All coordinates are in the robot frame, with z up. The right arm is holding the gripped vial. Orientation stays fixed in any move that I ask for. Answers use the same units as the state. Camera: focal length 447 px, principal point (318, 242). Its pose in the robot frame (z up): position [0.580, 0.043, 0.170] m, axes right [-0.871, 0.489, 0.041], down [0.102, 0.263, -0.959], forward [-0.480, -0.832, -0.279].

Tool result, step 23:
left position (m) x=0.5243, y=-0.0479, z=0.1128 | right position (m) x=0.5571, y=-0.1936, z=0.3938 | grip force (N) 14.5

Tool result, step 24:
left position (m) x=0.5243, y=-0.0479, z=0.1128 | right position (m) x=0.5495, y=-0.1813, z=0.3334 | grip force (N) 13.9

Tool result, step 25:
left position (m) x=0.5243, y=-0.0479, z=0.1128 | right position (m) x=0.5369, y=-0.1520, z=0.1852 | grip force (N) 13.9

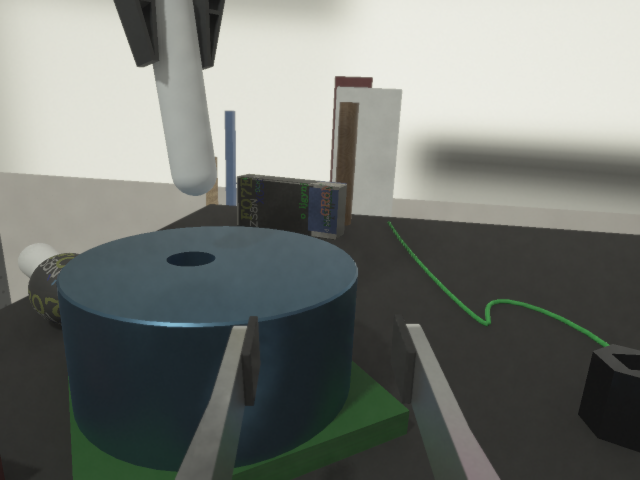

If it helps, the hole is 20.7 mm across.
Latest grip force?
13.9 N
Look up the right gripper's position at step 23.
x=0.5571, y=-0.1936, z=0.3938
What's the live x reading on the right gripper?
0.5369
